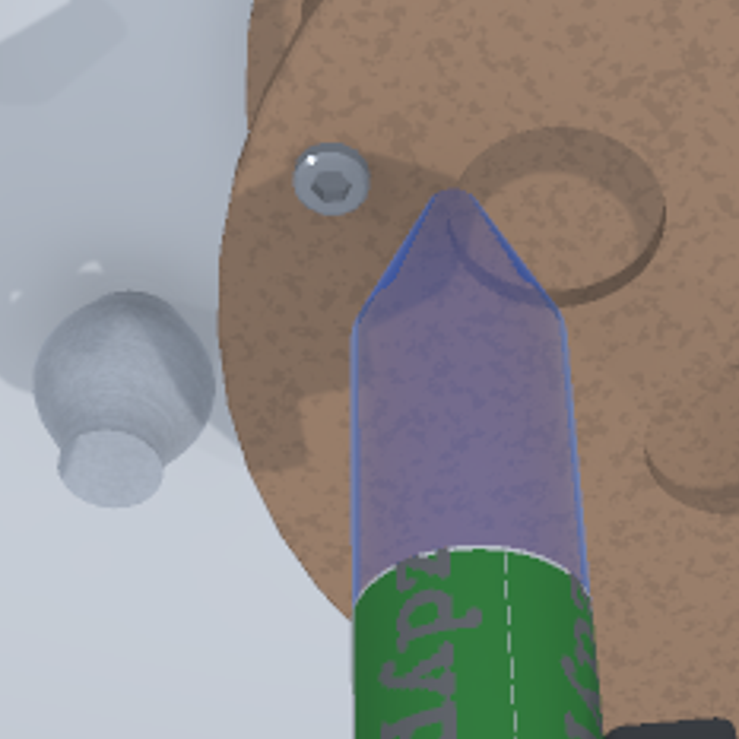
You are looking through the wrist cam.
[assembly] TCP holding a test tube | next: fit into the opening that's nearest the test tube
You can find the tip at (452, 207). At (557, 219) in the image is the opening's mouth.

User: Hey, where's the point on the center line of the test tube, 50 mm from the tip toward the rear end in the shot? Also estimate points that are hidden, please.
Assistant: (475, 692)

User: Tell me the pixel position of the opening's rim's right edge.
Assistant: (665, 216)

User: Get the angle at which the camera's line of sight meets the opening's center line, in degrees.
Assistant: 35°

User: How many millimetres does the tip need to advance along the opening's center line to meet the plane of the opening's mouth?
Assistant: 2.6 mm

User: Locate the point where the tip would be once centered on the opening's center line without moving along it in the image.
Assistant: (558, 236)

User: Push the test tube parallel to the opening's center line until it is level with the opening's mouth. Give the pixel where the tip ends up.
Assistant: (452, 190)

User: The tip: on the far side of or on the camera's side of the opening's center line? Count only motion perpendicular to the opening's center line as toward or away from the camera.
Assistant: camera's side

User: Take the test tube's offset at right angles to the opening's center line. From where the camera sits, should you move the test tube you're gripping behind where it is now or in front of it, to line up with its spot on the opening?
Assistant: Behind

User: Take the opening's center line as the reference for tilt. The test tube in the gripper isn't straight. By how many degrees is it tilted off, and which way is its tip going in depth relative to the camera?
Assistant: 9°, tip toward the camera

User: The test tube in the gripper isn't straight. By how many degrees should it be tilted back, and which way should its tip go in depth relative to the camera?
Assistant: 9°, tip away from the camera

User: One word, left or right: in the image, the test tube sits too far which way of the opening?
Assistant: left

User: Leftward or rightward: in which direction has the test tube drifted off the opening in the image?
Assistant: Leftward

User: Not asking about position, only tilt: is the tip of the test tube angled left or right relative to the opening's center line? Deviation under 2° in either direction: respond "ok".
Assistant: ok
